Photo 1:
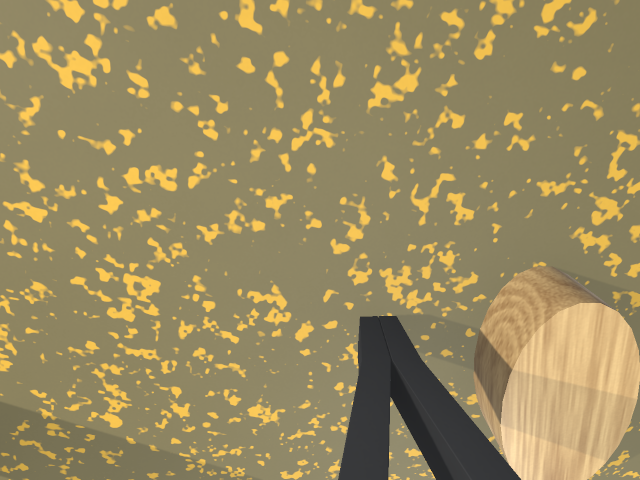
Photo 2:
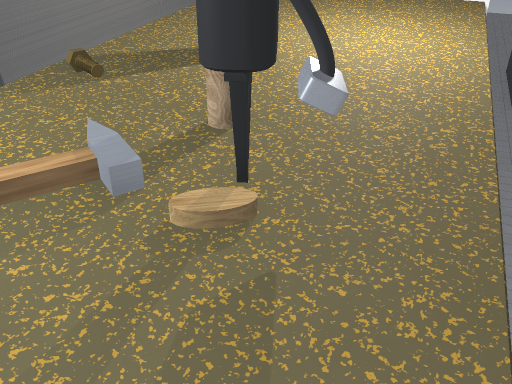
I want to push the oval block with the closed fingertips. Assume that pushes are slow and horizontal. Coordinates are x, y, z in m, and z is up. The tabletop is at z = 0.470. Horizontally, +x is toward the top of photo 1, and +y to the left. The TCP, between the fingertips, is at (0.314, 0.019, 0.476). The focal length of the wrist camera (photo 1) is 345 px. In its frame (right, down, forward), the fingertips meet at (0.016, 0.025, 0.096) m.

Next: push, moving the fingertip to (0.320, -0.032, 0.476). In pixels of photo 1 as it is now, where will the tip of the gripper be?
(562, 309)

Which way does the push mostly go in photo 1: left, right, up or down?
right

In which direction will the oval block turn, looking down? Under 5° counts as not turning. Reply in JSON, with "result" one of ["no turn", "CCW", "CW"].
{"result": "CW"}
